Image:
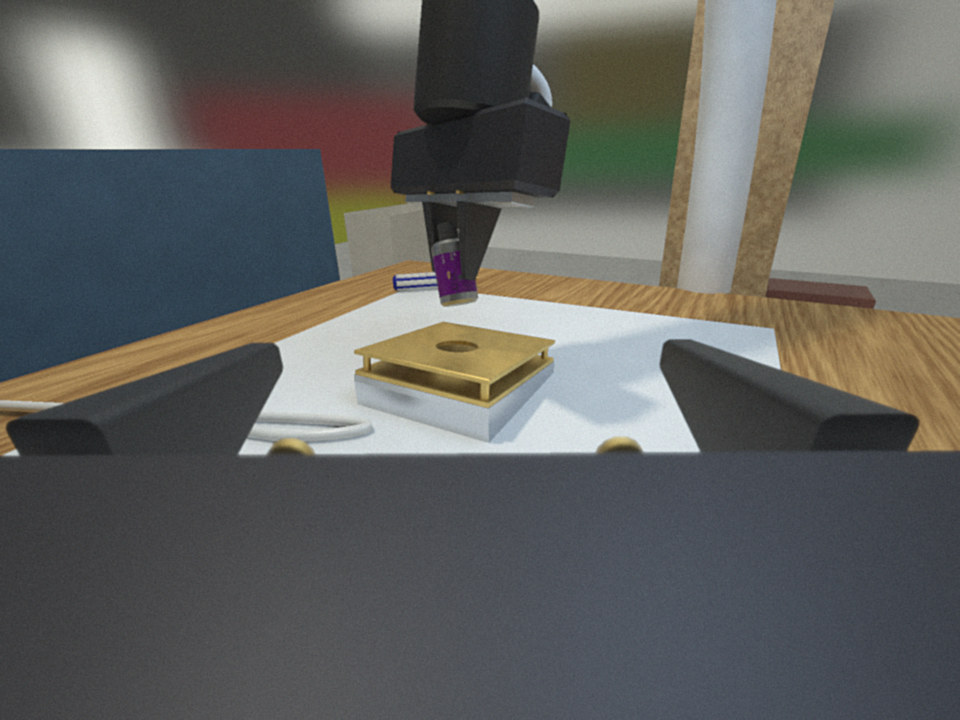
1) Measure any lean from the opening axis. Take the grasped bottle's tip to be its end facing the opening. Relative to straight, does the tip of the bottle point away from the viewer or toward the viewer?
toward
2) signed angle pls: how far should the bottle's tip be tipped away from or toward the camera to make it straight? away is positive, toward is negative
+15°
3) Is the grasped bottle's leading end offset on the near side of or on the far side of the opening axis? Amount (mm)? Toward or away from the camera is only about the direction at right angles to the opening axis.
Hard to tell from this view: somewhere between 5 mm to the near side and 6 mm to the far side. I'd look again from closer, or from another side.
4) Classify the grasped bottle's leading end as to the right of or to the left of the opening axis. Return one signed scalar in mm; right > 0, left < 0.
+1
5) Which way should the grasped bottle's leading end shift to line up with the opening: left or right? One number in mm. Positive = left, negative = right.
+1
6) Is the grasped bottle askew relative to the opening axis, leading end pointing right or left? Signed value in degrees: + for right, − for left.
+11
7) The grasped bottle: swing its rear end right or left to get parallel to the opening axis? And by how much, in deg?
Right, 11 degrees
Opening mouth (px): (457, 346)
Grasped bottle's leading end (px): (459, 304)
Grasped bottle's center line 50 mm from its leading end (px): (447, 228)
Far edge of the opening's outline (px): (457, 340)
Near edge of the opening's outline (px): (456, 352)
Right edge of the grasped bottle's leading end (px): (476, 301)
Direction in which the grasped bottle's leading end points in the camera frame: [0.16, 0.99, 0.06]
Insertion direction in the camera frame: [-0.04, 0.95, 0.30]
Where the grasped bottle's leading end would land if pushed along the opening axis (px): (459, 345)
